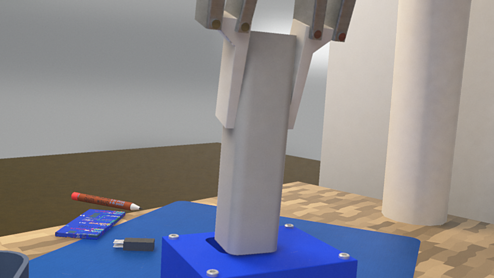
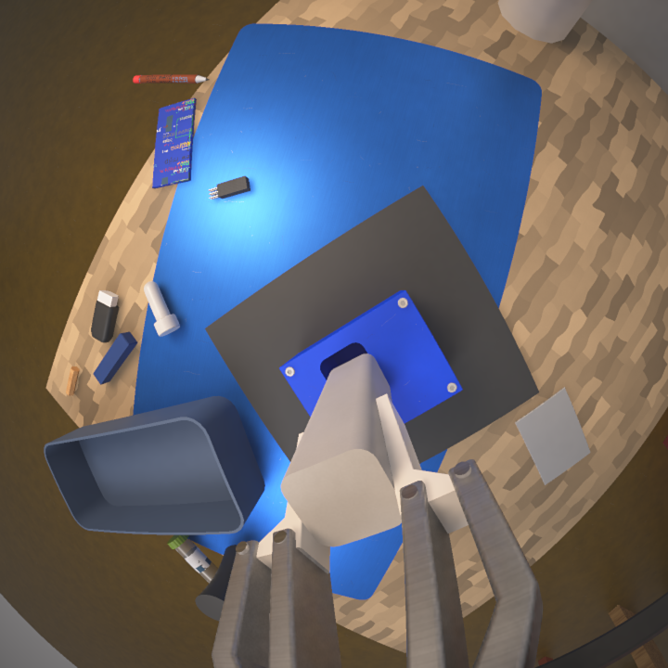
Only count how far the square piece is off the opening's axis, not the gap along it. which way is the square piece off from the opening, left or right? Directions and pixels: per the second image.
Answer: right

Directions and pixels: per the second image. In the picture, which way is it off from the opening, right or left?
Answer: right

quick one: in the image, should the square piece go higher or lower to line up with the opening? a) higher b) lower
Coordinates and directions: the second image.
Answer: a

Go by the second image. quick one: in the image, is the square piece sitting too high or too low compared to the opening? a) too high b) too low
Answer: b

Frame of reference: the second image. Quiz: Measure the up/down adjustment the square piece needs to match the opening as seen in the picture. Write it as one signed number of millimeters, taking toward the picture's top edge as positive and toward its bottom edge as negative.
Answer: +5.8 mm

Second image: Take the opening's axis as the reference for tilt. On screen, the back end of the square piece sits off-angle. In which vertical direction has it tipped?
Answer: Down

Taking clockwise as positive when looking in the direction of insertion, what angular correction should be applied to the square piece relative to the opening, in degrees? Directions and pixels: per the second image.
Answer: -4°

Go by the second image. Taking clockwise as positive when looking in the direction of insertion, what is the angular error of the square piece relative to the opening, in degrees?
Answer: 4°

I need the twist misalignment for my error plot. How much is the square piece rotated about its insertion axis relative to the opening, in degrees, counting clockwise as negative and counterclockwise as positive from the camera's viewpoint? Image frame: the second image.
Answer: -4°
